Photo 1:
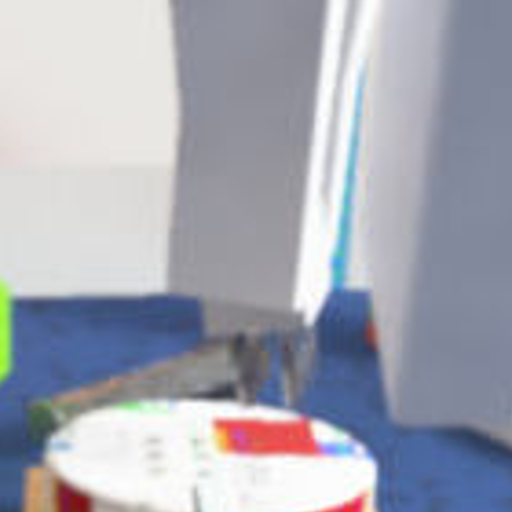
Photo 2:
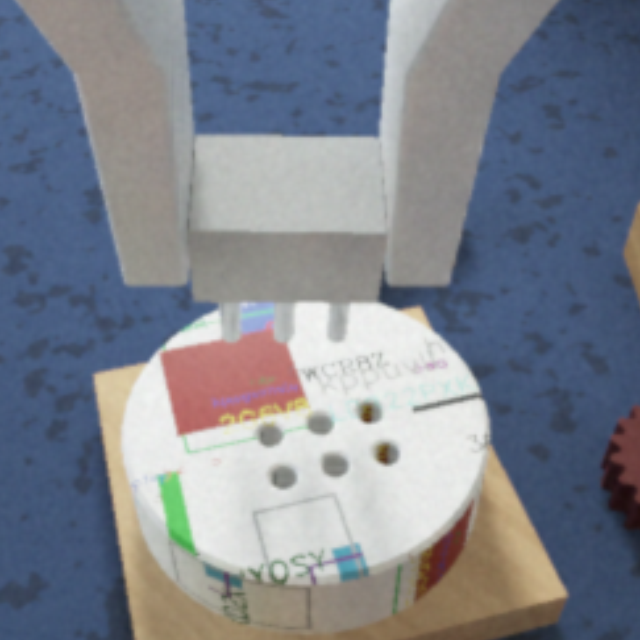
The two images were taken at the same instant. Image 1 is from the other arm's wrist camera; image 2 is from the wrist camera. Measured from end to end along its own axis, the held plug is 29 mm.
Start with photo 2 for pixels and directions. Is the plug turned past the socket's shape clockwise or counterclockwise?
clockwise
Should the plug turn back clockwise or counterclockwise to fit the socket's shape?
counterclockwise
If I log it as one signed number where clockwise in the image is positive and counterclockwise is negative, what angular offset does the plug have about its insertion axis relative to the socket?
15°
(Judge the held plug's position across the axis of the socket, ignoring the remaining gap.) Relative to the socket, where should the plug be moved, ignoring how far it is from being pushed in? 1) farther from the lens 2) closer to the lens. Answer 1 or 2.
2
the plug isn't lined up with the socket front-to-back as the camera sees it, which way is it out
back, away from the camera
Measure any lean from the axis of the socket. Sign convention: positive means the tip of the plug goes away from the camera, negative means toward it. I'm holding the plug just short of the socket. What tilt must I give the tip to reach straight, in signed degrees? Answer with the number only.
-10
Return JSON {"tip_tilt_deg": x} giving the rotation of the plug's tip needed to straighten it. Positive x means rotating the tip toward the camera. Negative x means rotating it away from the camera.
{"tip_tilt_deg": 10}
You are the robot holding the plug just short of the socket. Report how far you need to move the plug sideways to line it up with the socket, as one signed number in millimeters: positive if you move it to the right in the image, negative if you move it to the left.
+6 mm
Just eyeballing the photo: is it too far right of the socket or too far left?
It's too far left.
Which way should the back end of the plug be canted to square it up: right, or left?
It should be canted left.
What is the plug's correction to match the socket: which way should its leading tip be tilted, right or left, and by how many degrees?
Right, 3 degrees
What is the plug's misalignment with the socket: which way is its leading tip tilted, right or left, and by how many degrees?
Left, 3 degrees
